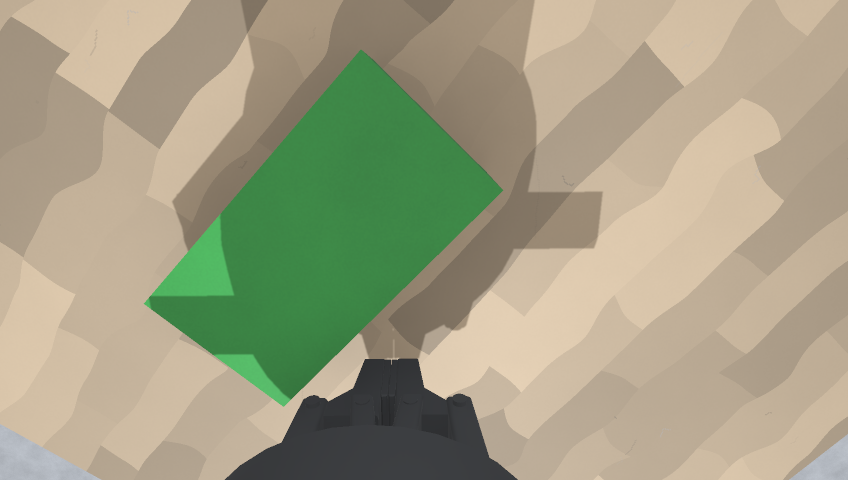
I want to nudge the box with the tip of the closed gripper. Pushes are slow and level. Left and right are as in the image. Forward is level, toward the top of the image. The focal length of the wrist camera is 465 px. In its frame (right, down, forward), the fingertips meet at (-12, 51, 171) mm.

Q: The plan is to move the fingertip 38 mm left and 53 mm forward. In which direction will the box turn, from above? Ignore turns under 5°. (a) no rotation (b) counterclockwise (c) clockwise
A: c
